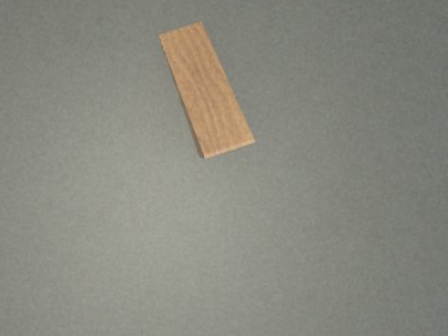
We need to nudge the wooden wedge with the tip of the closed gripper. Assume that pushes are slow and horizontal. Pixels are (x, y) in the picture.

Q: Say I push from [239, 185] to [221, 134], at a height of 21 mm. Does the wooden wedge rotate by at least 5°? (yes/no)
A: no
